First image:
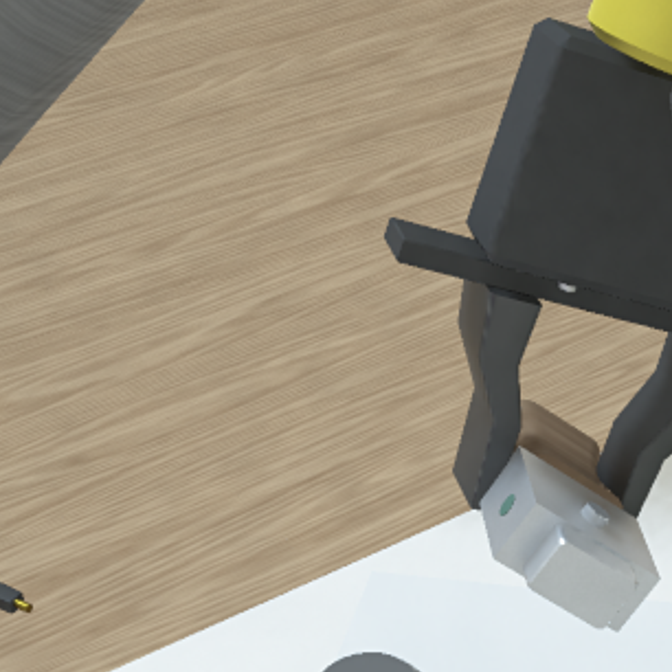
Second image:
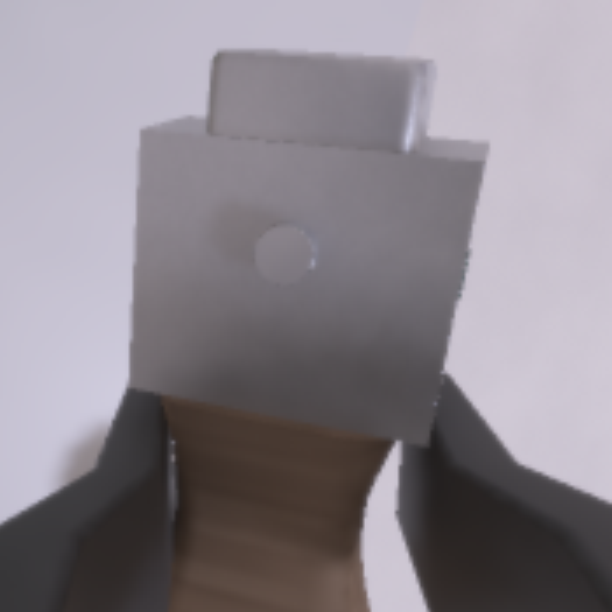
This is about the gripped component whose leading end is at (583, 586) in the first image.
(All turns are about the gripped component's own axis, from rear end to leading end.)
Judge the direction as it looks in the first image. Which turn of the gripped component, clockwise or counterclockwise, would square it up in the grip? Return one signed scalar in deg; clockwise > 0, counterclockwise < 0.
-16.8
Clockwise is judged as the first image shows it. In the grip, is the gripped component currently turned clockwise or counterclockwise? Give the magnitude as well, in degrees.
16.8° clockwise
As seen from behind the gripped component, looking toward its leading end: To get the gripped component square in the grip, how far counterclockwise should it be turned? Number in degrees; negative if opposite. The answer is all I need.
-16.8
